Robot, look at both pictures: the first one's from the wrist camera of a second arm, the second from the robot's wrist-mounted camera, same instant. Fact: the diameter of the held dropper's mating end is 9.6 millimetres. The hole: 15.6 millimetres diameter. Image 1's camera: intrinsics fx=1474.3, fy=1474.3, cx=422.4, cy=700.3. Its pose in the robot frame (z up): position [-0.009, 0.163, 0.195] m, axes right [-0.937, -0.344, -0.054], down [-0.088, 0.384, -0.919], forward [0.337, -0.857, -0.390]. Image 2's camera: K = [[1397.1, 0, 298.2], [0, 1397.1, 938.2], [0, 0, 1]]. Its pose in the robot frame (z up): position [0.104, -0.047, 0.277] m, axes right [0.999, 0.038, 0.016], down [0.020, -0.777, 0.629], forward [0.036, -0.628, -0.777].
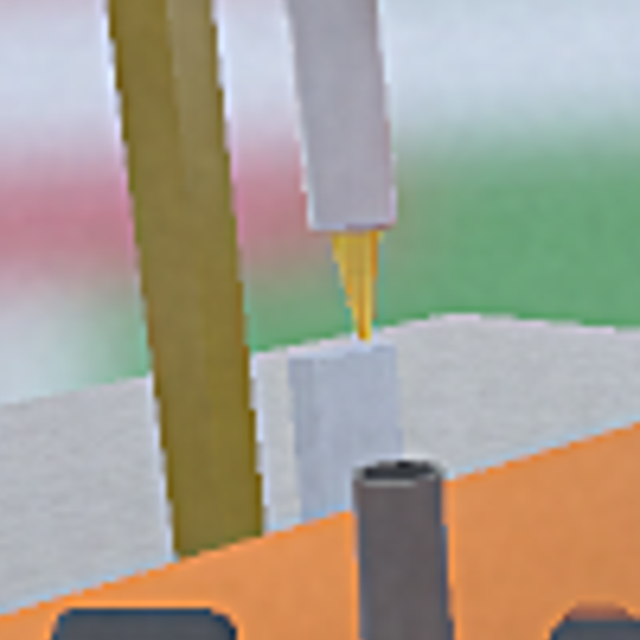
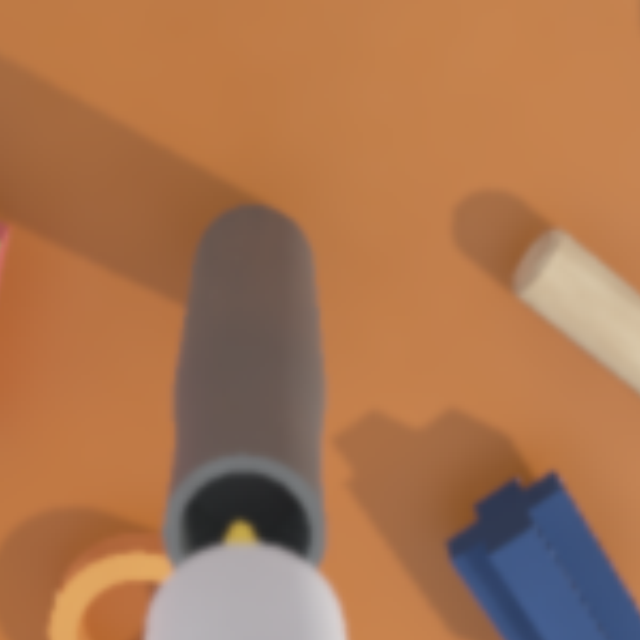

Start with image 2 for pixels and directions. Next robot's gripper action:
Swing the held dropper's tail end 2 deg to the left, pivoting on its tip. Move the held dropper 0.0124 m away from the viewer. Then guide it straight in.
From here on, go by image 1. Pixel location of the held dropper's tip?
(365, 342)
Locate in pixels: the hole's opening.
(397, 471)
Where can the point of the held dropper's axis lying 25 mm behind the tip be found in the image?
(351, 205)
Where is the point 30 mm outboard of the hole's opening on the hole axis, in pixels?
(387, 322)
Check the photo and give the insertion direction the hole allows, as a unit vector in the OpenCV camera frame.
[0.05, 0.92, 0.39]
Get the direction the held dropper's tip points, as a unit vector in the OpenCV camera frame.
[0.09, 0.92, 0.38]
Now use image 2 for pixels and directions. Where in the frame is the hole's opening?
(244, 536)
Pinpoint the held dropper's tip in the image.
(240, 533)
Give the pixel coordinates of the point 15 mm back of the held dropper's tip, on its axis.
(243, 602)
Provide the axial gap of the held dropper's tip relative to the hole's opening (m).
0.0284
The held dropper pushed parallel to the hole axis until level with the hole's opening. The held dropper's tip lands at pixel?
(244, 430)
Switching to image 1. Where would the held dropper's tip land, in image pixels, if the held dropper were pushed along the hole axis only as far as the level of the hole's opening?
(375, 487)
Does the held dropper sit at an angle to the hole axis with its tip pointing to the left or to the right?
right
